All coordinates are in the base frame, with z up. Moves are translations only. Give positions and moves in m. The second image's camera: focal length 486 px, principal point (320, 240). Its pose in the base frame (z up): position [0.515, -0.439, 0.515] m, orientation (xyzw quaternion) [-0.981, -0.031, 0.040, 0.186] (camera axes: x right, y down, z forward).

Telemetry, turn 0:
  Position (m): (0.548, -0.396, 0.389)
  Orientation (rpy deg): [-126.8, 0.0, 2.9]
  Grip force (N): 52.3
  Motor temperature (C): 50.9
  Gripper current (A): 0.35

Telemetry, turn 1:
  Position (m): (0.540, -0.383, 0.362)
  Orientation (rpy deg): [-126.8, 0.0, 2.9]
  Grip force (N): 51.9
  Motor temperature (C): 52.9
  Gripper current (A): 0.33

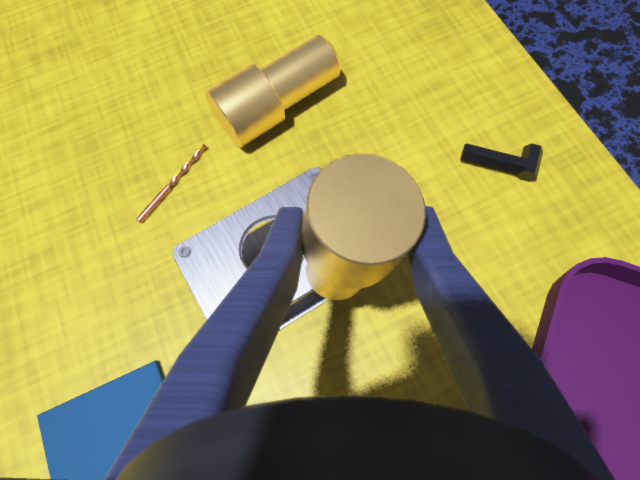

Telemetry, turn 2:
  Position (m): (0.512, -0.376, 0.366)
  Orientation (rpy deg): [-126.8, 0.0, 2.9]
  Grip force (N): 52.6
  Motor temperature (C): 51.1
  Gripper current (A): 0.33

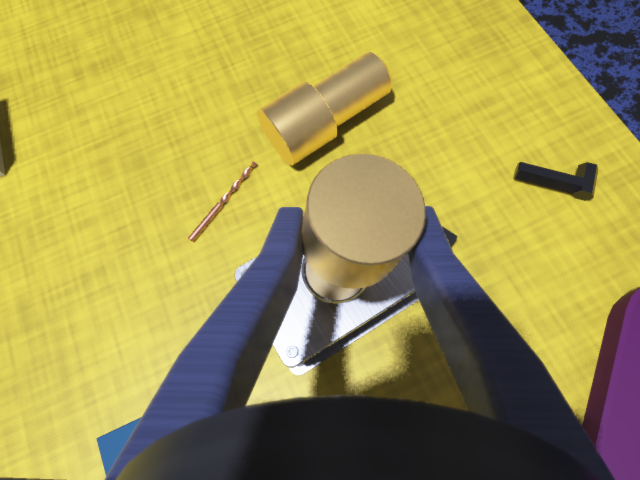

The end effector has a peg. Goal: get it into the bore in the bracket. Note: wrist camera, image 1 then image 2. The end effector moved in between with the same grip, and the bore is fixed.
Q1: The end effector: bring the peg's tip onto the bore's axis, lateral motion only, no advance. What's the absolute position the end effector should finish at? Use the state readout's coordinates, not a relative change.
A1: (0.512, -0.372, 0.366)
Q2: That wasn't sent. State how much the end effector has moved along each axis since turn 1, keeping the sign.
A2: (-0.028, 0.007, 0.004)
